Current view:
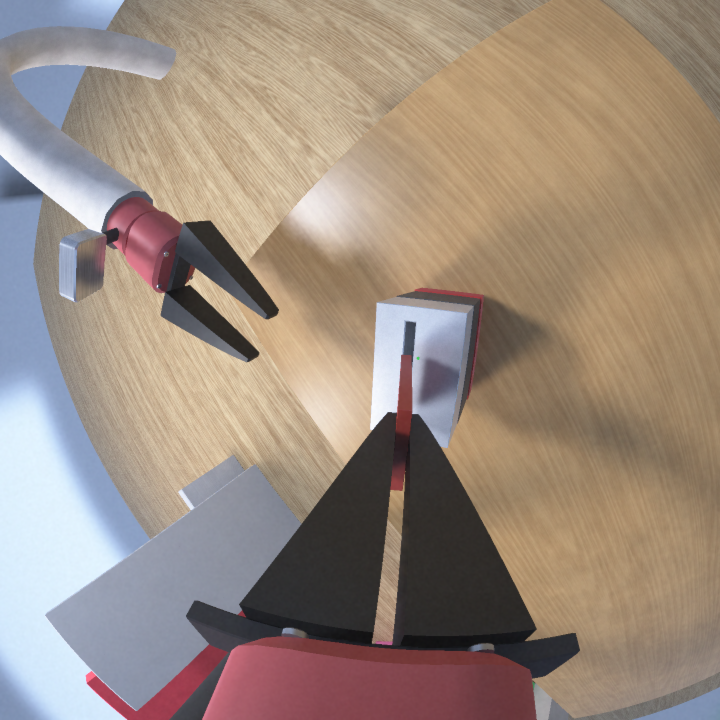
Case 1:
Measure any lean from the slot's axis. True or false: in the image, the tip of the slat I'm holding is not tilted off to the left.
False
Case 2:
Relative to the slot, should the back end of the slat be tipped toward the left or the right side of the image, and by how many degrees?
Toward the left side, 17 degrees
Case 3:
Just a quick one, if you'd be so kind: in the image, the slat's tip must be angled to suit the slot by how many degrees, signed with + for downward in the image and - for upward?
+3°
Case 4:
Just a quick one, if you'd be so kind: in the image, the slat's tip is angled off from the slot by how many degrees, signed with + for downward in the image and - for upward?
-3°
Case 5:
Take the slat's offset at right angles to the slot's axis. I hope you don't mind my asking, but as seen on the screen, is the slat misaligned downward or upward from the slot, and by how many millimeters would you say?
Downward, 17 mm
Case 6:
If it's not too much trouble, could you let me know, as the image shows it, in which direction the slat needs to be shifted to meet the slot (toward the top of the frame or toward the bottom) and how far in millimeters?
Toward the top of the frame, 17 mm
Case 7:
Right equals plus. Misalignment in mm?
1 mm
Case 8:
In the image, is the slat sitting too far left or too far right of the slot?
Right
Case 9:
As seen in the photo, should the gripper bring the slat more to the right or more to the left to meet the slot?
It should bring it more to the left.
